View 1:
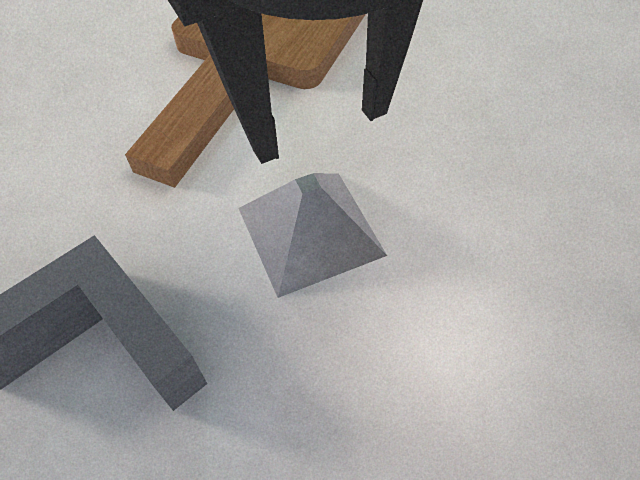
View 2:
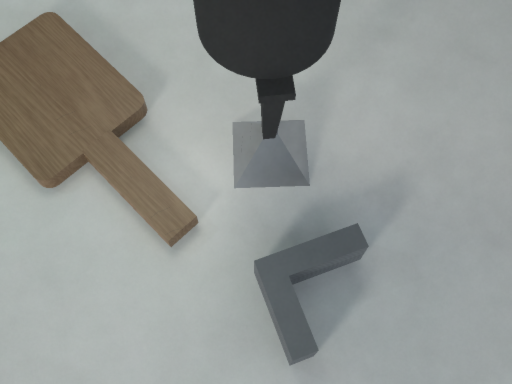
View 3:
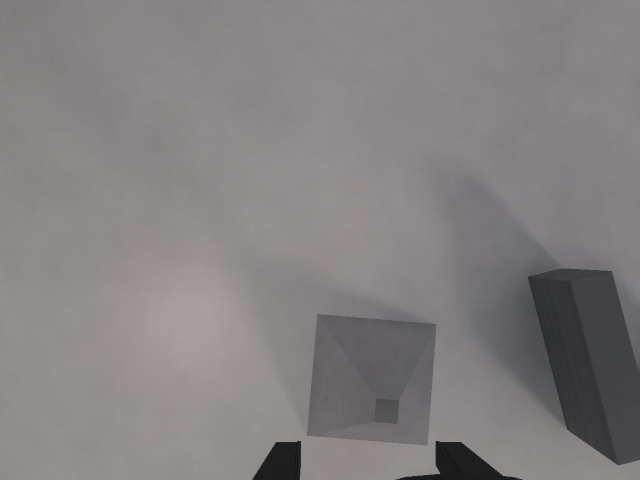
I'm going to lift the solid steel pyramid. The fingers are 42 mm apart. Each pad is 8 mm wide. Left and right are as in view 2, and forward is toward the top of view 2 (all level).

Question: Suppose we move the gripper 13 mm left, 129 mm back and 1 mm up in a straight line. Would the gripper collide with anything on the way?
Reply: No.
